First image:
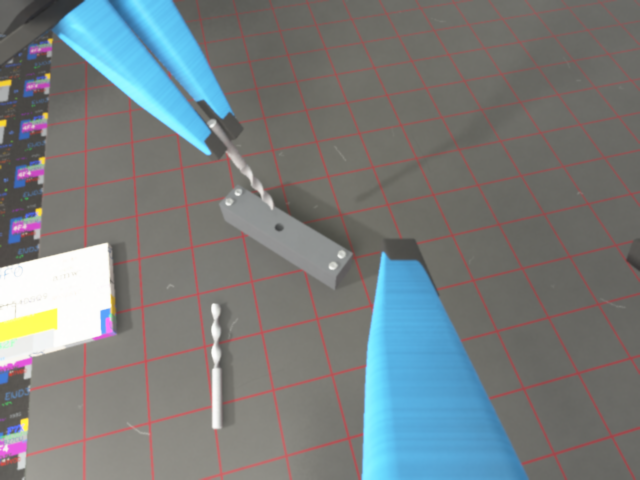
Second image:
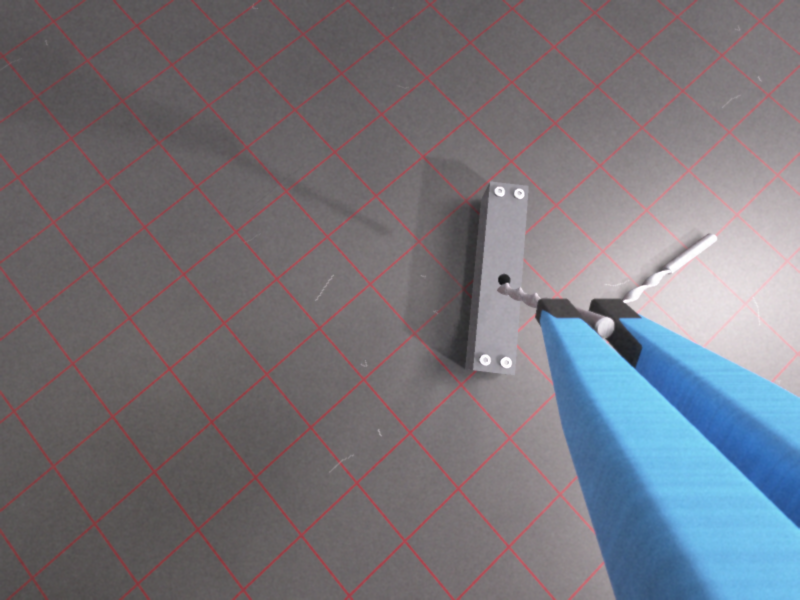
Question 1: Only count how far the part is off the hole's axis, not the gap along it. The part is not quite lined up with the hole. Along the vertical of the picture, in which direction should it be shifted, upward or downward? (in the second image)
Upward

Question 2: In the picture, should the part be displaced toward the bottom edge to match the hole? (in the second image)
No

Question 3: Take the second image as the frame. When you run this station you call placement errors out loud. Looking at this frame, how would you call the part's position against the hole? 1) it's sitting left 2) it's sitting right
1

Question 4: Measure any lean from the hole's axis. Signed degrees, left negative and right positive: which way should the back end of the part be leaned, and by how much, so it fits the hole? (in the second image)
-6°

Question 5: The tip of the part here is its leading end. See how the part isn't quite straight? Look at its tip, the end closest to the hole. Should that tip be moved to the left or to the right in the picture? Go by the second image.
Right

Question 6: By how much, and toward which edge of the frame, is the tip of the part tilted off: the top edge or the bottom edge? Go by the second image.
19° toward the top edge

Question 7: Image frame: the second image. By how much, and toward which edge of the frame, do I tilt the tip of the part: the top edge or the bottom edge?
19° toward the bottom edge
